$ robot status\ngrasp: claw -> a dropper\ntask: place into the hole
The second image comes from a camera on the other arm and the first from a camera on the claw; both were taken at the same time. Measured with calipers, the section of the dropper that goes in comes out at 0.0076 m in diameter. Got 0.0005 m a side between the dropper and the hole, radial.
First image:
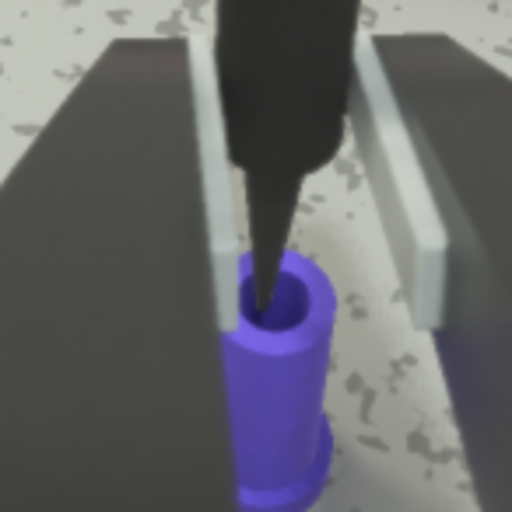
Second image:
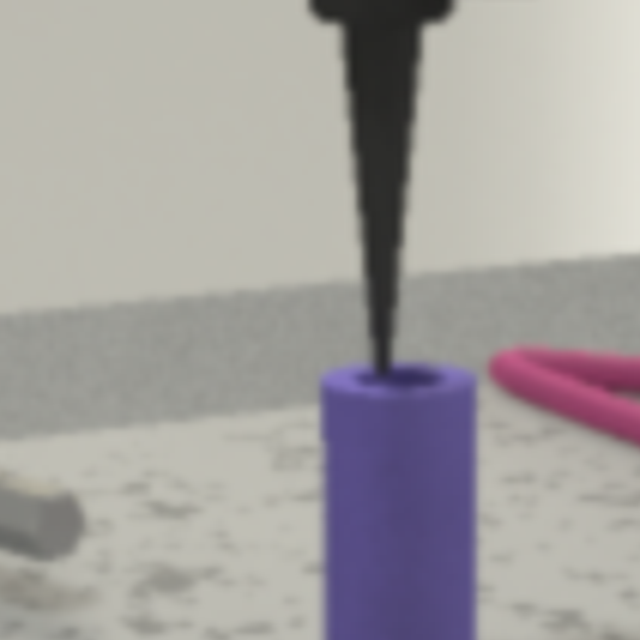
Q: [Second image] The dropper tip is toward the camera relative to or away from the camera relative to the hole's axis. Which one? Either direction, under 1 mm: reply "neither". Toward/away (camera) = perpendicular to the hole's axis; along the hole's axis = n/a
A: neither
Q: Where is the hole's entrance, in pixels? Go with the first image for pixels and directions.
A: (273, 299)
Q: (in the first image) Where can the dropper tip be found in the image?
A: (263, 306)
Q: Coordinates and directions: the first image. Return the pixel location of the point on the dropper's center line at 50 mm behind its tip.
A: (286, 13)
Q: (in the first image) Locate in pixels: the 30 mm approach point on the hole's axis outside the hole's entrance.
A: (287, 139)
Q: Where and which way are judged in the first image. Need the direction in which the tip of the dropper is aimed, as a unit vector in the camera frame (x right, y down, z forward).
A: [0.00, 0.71, 0.70]
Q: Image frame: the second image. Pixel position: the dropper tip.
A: (381, 376)
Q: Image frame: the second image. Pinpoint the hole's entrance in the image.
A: (399, 378)
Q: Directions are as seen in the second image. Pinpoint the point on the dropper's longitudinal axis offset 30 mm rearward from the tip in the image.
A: (382, 44)
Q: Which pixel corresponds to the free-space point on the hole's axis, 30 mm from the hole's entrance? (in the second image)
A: (399, 46)
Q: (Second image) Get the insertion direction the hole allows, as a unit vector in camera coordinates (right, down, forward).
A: [0.01, 0.95, 0.31]
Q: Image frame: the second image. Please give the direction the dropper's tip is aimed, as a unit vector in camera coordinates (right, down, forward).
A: [0.01, 0.95, 0.31]
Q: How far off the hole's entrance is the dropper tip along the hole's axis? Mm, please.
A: 0.2 mm
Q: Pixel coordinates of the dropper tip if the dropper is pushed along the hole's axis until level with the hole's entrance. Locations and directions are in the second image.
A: (381, 378)
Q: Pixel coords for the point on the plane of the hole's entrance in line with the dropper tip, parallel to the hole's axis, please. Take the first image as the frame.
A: (263, 307)
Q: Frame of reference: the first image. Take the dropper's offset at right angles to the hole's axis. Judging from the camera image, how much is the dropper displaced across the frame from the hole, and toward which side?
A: 1.1 mm toward the left
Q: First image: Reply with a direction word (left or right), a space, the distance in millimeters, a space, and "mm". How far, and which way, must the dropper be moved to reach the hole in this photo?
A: right 1.1 mm
